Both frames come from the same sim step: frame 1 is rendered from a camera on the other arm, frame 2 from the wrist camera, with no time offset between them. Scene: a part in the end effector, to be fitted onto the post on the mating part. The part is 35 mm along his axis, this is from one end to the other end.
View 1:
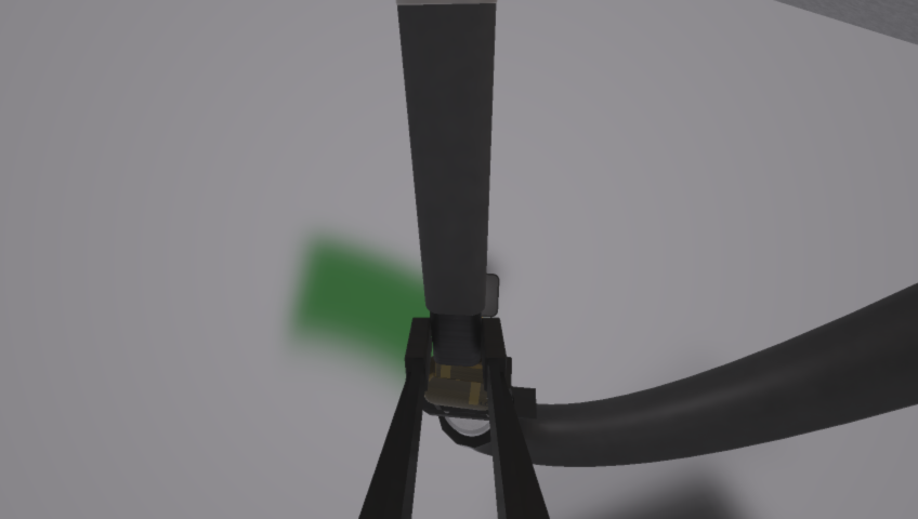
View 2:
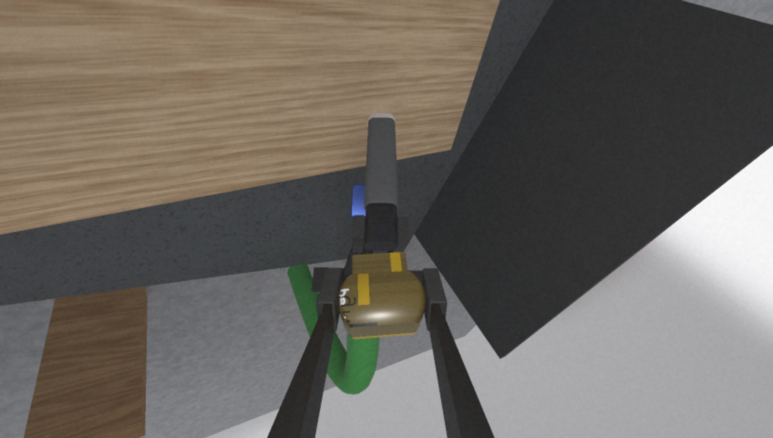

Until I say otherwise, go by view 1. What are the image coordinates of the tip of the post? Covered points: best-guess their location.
[456, 356]
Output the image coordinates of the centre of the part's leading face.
[463, 353]
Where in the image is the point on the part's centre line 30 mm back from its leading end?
[460, 389]
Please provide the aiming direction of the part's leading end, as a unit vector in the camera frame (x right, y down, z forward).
[0.05, -0.81, -0.59]
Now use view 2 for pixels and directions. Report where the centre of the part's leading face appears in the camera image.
[378, 260]
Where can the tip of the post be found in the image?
[381, 246]
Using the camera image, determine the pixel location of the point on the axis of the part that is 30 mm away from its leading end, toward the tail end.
[383, 319]
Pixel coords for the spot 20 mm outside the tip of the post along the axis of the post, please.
[380, 276]
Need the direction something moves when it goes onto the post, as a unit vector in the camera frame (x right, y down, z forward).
[-0.01, -0.79, 0.62]
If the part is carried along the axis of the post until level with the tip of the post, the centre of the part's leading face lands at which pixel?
[379, 227]
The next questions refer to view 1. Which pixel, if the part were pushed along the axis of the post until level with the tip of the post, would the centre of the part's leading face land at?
[463, 324]
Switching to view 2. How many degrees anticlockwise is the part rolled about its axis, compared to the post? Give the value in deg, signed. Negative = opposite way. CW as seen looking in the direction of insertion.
1
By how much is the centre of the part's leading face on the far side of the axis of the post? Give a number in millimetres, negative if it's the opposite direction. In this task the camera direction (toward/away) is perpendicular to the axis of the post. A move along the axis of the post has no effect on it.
-19.3
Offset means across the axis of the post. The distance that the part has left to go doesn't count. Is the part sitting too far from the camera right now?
No
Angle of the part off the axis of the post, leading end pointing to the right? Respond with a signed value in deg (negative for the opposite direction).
-4
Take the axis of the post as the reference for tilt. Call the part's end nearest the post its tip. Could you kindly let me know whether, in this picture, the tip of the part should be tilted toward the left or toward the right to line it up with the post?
The tip should be tilted toward the right.
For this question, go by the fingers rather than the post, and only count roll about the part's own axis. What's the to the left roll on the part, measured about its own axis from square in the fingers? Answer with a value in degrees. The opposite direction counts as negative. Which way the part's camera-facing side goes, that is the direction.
0
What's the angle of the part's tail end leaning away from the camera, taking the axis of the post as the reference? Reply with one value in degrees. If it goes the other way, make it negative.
0
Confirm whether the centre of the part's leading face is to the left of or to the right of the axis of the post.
left
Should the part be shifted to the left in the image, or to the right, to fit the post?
It should be shifted to the right.
